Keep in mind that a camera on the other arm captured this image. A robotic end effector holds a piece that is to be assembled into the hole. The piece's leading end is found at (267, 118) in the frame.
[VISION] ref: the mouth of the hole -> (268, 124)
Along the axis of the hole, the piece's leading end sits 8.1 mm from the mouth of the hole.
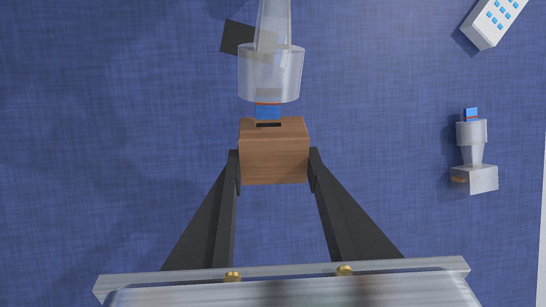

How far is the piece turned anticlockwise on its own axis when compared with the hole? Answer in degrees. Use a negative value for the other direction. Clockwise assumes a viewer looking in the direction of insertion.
4
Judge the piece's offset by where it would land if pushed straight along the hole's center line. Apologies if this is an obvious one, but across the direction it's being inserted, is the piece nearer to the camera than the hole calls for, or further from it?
nearer
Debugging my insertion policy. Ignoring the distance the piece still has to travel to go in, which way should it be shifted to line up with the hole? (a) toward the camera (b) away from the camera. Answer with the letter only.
b
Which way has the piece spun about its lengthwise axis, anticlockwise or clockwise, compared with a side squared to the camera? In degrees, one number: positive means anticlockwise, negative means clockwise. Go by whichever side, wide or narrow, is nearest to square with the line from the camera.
9
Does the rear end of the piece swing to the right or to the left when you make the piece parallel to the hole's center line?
Left
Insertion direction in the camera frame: [0.00, 0.82, 0.57]
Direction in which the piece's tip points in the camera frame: [-0.07, 0.81, 0.58]
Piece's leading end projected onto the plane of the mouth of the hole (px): (267, 132)
